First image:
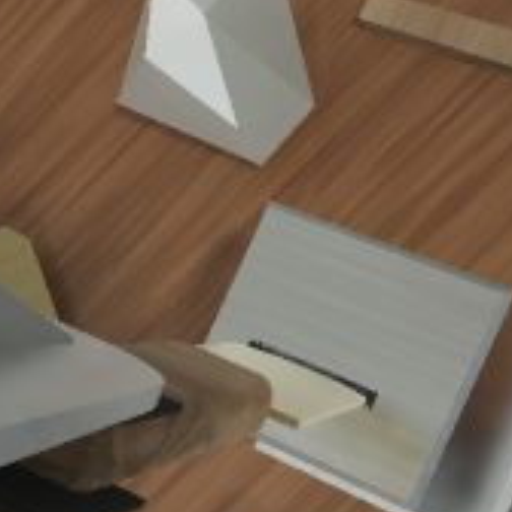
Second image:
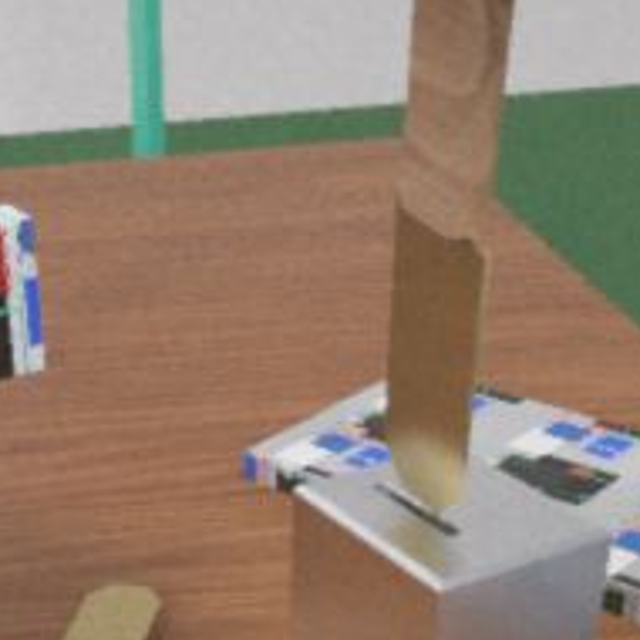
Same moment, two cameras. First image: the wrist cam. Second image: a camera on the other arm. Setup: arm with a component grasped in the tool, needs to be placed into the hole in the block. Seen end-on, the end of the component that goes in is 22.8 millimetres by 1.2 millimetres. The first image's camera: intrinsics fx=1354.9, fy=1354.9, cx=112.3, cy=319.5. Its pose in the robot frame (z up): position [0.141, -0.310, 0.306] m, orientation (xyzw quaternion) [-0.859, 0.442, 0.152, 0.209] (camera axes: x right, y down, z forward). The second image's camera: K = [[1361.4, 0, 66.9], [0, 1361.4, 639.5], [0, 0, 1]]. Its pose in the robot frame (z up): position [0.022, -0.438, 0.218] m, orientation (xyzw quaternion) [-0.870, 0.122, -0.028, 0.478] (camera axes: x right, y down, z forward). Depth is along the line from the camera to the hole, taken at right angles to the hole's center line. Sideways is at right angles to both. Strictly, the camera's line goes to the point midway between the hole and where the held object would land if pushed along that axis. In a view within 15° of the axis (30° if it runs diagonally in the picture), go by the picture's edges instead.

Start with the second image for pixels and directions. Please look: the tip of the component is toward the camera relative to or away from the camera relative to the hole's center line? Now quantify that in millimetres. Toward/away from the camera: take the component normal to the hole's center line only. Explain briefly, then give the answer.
The second image: leading end at (418, 499), hole at (415, 507)
The first image: leading end at (308, 371), hole at (308, 372)
Let g be the gap along the axis, d the offset away from the second image's camera, and s the offset to the right in the second image
s ≈ 0.5 mm
In the second image it looks 1.6 mm out along the axis: 0.89 g + 0.46 d = 1.6
In the first image it looks 0.1 mm out along the axis: 0.37 g + 0.79 d - 0.49 s = 0.1
Solving: g = 2.1 mm, d = -0.5 mm
Final answer: 0.5 mm toward
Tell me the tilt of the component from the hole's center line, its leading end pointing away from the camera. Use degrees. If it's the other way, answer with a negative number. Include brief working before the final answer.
If it were straight, the component would be seen about 63° from end-on
It's seen about 48° from end-on
Its back end leans 63 - 48 = 15° toward the camera, so its leading end points away from the camera
Final answer: 15
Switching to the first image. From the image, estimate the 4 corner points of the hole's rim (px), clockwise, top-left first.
(251, 338), (376, 392), (369, 408), (244, 353)
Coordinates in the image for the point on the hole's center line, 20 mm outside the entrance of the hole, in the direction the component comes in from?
(267, 347)
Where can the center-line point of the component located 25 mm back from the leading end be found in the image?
(275, 377)
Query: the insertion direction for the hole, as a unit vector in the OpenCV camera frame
[0.45, 0.22, 0.87]
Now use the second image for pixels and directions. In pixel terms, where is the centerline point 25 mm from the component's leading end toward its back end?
(428, 394)
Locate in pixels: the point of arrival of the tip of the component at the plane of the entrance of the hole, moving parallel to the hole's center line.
(418, 509)
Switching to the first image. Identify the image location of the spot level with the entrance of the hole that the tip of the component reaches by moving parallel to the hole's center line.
(312, 373)
